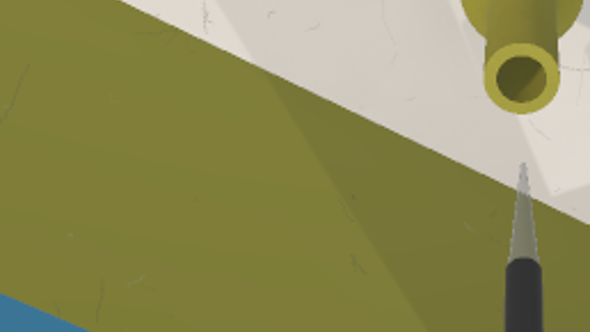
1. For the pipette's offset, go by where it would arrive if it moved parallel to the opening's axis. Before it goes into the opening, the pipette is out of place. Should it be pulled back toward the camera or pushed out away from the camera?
Pushed out
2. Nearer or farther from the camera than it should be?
nearer
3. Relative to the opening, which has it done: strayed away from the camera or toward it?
toward
